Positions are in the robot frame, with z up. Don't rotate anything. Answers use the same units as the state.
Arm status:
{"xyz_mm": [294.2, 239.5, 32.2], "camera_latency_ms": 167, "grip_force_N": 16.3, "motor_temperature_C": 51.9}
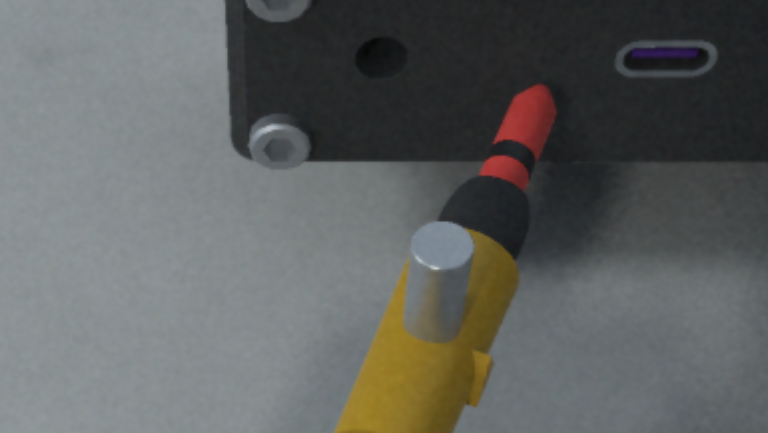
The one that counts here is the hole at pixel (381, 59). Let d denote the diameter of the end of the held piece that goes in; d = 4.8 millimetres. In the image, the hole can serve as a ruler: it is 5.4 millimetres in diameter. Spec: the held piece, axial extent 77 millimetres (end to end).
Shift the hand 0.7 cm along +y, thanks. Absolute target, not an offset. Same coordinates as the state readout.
[294.2, 246.5, 32.2]
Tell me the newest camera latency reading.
167 ms
